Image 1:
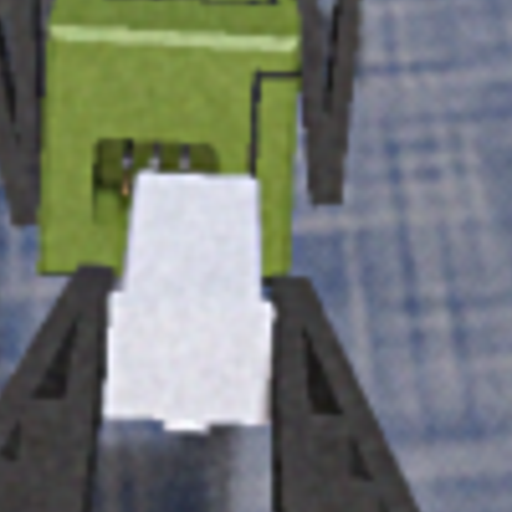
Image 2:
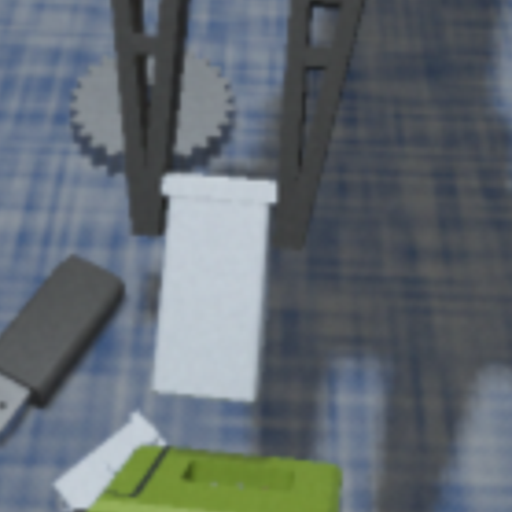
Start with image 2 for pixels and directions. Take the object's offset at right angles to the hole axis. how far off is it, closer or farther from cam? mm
closer, 1.0 mm
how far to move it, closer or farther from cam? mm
farther, 1.0 mm
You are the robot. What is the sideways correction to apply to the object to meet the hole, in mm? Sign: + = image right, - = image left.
+4.5 mm
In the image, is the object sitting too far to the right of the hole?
No
